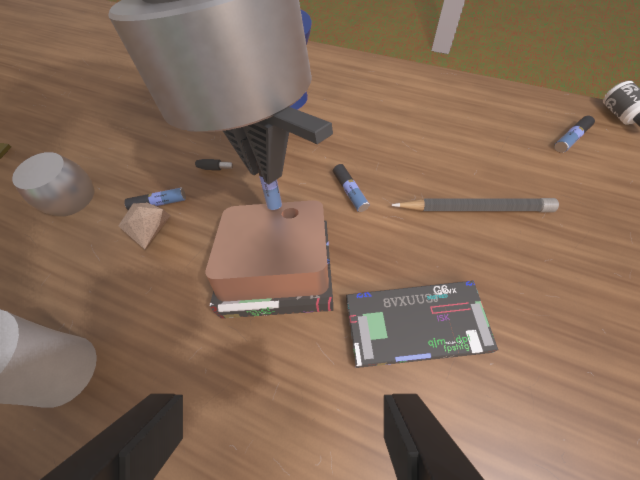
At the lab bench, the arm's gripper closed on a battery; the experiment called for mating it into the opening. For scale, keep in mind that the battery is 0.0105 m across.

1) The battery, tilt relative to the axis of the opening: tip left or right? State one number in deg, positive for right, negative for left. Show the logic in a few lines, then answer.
Tip at [274, 205]
10 mm back along its center line: [271, 193]
If it were straight, that would be at [272, 193]
The difference has a component of 0.4 px left
At about 1.5 px/mm, that's 0.4 / 1.5 = 0.3 mm
Its tail end leans asin(0.3 / 10) = 2° that way, so its tip points right
So: 2
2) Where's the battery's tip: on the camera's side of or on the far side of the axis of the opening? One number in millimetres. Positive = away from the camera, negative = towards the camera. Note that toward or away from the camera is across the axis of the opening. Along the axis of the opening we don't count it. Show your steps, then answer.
Tip at [274, 205], opening at [290, 213]
Gap along the axis ≈ 3.1 mm
Pushed straight in, it lands at [275, 209]
Its miss has a component of 6.2 px away from the camera
Scale that way ≈ 0.87 px/mm
Offset = 6.2 / 0.87 = 7.1 mm
So: 7.1
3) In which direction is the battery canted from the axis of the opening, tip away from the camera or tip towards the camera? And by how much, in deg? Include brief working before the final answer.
If it were straight, the battery would be seen about 54° from end-on
It's seen about 57° from end-on
Its tail end leans 57 - 54 = 3° away from the camera, so its tip points towards the camera
So: towards, 3°
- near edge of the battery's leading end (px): [275, 209]
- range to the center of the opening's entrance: 22.2 cm
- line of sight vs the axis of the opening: 53°
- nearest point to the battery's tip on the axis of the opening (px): [289, 209]
